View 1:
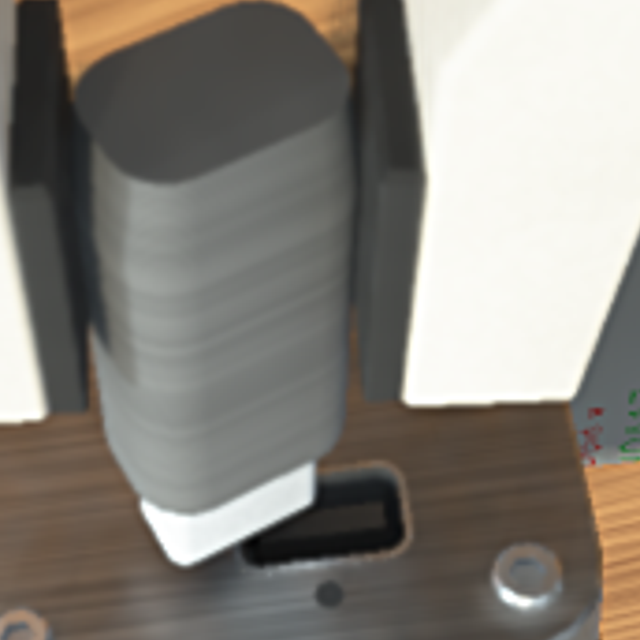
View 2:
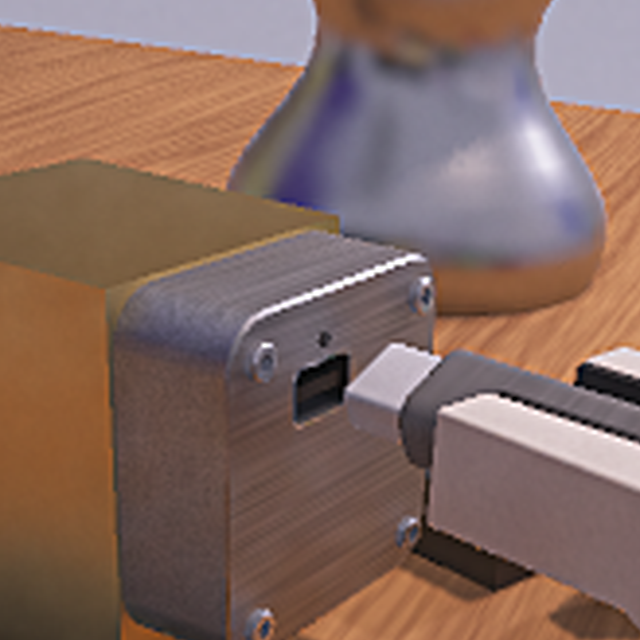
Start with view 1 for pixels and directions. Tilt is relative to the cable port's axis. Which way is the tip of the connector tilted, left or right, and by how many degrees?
Left, 7 degrees
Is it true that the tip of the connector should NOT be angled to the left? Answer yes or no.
yes
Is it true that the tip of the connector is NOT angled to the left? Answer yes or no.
no
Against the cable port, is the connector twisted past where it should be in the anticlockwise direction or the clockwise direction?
anticlockwise
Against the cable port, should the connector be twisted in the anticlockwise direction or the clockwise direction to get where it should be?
clockwise
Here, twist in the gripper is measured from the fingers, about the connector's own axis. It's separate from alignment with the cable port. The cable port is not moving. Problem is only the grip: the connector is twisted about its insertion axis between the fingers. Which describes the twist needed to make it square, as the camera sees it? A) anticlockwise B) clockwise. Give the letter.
B
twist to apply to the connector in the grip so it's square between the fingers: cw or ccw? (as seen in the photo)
cw
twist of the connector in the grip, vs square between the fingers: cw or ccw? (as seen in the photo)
ccw
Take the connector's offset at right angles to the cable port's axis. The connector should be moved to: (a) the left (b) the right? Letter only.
b
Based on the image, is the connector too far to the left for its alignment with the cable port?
Yes
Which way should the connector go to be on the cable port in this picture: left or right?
right
